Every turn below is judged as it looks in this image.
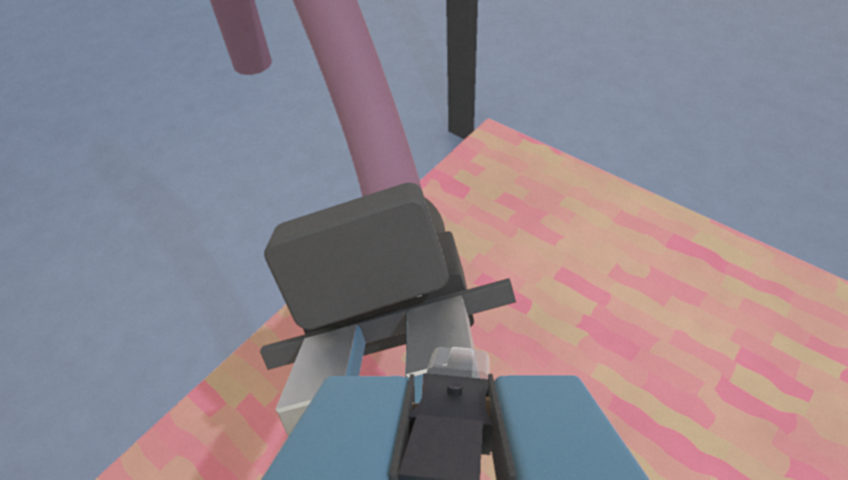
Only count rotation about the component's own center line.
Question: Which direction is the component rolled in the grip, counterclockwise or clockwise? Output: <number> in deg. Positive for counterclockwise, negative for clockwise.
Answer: -4
